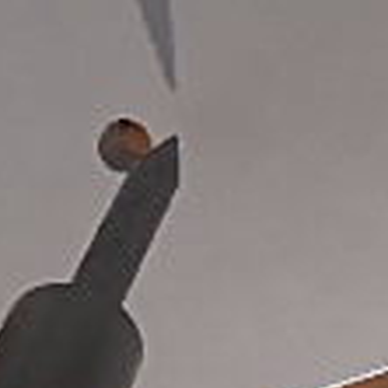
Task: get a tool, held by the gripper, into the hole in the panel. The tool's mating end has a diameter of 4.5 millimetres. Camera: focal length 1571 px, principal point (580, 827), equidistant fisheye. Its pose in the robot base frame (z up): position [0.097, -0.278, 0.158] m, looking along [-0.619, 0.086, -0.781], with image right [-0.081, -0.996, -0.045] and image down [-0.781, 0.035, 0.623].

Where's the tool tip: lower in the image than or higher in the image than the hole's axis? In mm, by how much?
higher, 1.0 mm

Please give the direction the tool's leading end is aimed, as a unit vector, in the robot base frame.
[0.26, -0.03, -0.96]

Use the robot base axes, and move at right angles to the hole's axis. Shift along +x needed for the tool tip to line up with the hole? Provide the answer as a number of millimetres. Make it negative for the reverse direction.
-0.5

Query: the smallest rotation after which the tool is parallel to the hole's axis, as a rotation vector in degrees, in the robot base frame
[2, 15, 0]

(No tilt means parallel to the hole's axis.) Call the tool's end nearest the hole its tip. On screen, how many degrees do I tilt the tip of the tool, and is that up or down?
15°, down

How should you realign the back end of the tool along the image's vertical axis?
Tilt it up
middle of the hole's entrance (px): (124, 146)
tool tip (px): (174, 137)
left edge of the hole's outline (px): (97, 148)
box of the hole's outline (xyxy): [97, 119, 151, 173]
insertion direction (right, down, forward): [0.05, -0.62, 0.78]
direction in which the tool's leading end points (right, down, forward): [0.05, -0.81, 0.59]
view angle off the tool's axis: 33°
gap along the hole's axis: 2.0 mm
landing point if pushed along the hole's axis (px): (181, 132)
